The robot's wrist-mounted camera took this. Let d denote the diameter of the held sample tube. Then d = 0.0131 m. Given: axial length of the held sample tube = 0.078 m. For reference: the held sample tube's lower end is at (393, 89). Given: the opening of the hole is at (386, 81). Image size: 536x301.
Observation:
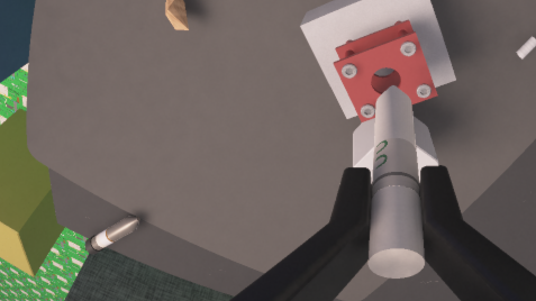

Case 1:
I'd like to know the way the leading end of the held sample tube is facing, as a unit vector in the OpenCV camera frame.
[0.07, -0.62, 0.78]
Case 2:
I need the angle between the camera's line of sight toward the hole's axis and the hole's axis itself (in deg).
25.5
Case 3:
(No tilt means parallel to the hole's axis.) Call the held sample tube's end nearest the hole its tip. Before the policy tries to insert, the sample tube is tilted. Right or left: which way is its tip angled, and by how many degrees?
Right, 5.1 degrees
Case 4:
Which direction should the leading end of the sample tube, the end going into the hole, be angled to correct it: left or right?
left
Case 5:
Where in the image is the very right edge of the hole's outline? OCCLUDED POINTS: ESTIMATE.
(401, 78)
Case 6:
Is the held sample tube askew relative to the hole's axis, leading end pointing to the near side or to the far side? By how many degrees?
3.7° to the near side
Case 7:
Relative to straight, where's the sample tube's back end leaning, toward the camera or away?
It's leaning away from the camera.
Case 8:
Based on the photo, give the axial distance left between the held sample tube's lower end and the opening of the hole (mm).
25.1
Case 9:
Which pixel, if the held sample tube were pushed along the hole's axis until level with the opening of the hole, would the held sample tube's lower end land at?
(387, 64)
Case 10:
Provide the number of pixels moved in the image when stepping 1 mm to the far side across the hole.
2.0
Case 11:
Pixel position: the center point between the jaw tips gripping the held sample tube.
(395, 189)
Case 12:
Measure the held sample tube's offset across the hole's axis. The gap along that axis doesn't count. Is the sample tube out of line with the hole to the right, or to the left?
right
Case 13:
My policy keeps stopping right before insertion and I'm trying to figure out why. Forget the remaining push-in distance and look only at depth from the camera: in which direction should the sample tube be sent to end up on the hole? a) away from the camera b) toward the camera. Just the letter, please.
a
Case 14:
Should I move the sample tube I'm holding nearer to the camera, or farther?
I should move it farther.
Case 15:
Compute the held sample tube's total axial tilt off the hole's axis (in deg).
6.3
